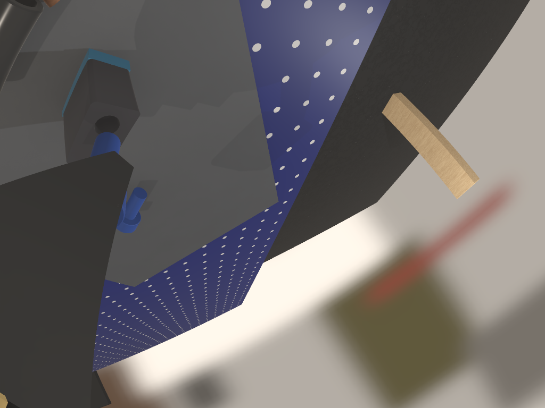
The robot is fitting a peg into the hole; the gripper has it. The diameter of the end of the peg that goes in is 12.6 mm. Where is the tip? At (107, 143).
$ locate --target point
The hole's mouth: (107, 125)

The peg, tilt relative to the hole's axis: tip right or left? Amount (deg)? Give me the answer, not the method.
right, 16°
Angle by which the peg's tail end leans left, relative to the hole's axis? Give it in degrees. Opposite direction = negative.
16
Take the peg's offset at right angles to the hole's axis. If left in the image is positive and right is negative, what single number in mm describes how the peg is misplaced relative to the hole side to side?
+1.3 mm
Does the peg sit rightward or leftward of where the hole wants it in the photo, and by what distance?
Leftward, 1.3 mm
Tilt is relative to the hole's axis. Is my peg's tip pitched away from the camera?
Yes.
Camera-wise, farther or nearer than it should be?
Farther
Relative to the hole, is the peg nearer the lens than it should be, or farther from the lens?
Farther
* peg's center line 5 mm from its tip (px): (106, 150)
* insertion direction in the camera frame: [-0.45, -0.83, 0.32]
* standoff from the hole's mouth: 9.7 mm
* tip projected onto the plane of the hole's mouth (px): (104, 128)
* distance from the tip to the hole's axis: 2.2 mm
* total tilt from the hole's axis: 21°
